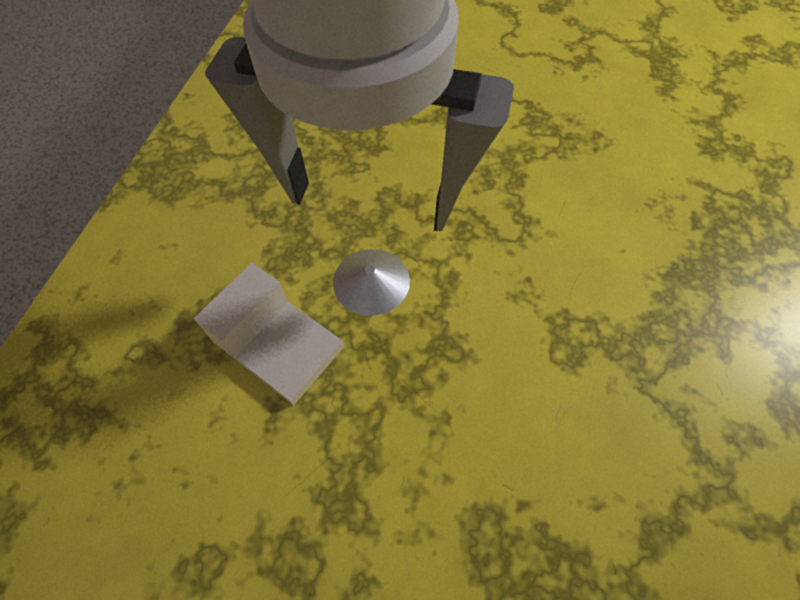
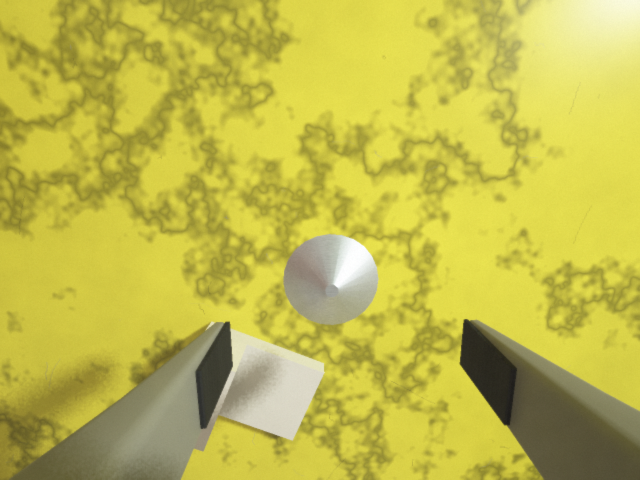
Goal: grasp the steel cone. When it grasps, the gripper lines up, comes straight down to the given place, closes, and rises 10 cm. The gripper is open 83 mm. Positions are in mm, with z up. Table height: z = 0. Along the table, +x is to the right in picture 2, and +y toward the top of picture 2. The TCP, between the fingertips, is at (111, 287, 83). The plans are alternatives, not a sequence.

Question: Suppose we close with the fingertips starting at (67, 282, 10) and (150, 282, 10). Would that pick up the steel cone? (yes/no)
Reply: no

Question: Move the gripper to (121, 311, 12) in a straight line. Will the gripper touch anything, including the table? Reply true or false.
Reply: false
